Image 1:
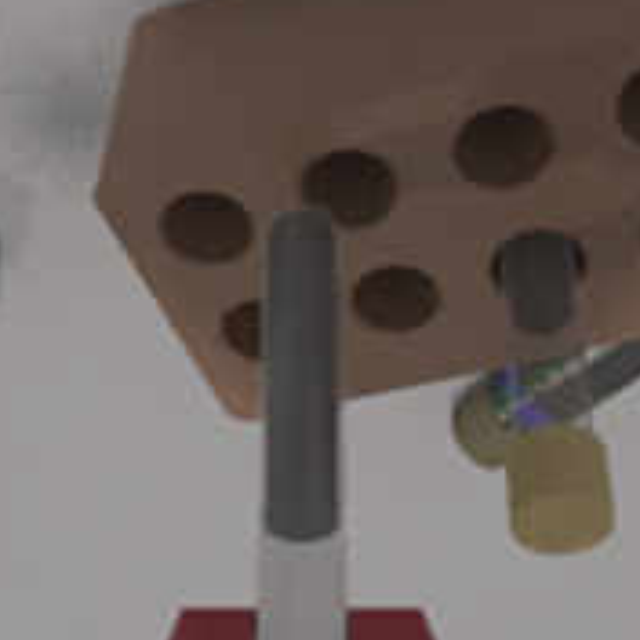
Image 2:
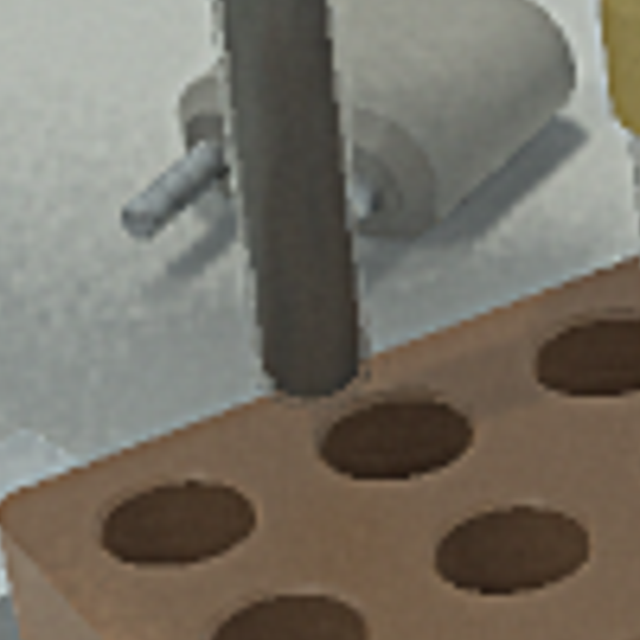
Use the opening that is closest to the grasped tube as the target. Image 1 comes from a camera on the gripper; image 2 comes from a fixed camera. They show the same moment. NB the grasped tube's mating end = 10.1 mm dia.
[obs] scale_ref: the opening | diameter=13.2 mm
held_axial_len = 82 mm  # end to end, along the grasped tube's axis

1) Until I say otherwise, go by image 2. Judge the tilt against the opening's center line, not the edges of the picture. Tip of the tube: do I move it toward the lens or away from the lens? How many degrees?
Toward the lens, 7°

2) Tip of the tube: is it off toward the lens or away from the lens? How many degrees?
Away from the lens, 7°

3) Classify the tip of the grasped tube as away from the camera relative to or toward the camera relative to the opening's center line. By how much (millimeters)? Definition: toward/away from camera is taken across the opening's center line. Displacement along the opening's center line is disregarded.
0.2 mm toward

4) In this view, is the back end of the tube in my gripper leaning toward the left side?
No

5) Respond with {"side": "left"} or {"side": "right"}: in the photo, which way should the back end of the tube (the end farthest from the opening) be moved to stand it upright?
{"side": "left"}

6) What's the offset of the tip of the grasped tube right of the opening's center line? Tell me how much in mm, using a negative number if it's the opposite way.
-6.1

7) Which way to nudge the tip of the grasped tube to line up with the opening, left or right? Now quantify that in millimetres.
6.1 mm right

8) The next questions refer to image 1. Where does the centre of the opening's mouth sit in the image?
(349, 193)

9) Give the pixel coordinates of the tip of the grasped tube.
(301, 227)

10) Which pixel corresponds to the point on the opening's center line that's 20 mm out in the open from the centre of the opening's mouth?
(345, 297)

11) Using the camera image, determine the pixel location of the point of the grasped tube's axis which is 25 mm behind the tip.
(301, 381)

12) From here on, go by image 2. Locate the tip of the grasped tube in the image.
(314, 377)

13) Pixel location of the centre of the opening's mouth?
(395, 433)

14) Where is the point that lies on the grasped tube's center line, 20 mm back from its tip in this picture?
(293, 187)

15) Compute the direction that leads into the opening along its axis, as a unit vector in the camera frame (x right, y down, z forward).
[0.06, 0.75, 0.66]

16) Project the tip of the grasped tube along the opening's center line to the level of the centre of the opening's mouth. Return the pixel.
(325, 446)

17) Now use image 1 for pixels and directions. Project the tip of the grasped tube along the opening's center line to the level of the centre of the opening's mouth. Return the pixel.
(304, 192)

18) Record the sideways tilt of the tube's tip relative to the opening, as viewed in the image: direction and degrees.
Left, 3°

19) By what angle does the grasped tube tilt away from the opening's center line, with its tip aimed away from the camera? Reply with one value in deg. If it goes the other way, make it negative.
-7

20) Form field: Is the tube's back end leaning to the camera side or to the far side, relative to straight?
The back end leans 7° to the far side.
